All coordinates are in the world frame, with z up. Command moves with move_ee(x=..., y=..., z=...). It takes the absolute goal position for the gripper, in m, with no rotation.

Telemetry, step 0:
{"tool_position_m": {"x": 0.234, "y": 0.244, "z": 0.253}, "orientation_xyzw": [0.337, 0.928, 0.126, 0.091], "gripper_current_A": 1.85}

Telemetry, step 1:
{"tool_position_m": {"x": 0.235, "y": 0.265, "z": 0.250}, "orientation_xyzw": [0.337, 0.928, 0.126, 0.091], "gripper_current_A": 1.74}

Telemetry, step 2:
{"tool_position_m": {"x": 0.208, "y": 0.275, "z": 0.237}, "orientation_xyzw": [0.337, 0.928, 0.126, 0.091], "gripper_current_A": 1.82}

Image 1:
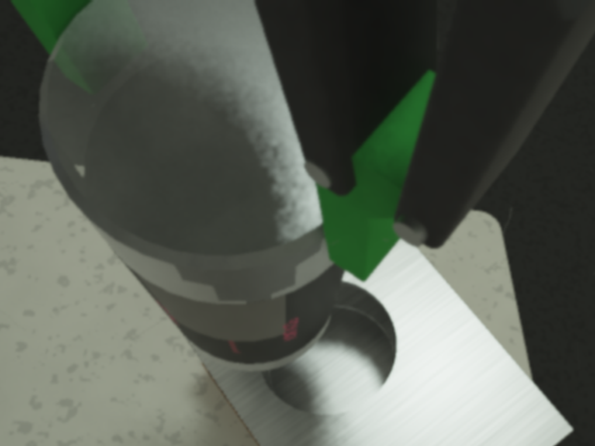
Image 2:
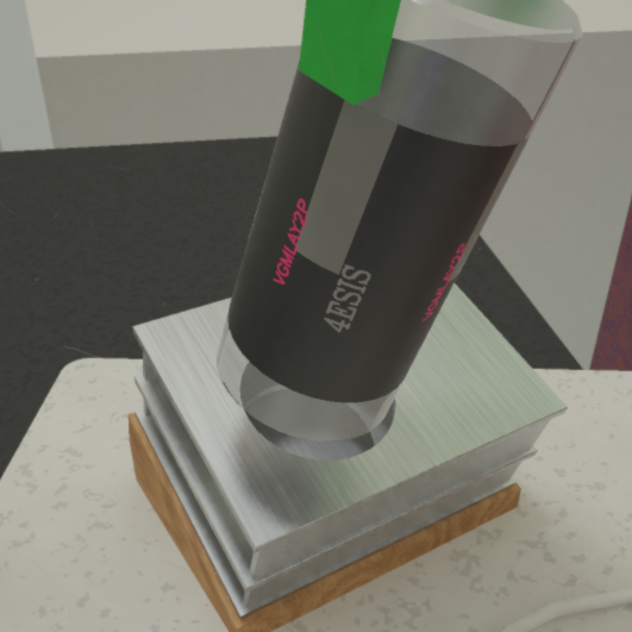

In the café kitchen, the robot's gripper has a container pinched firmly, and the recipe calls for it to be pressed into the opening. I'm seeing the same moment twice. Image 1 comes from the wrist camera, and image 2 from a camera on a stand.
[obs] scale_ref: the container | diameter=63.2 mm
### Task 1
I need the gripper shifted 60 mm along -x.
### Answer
move_ee(x=0.148, y=0.275, z=0.237)
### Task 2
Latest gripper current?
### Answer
1.82 A
